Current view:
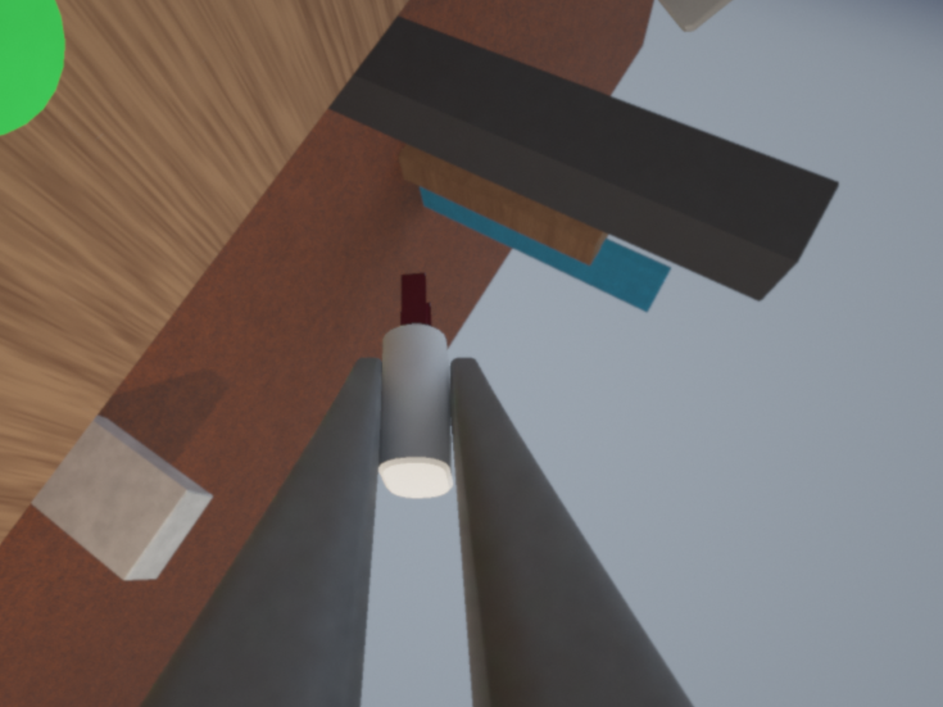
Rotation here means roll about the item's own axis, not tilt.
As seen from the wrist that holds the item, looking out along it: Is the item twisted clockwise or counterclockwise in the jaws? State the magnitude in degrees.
counterclockwise, 7°
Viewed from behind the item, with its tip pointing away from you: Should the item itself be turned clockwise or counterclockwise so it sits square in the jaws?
clockwise
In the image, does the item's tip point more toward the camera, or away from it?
away
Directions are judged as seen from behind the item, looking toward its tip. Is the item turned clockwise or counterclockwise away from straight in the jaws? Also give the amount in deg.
counterclockwise, 7°
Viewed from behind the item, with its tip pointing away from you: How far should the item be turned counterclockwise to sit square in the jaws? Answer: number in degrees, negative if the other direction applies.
-7
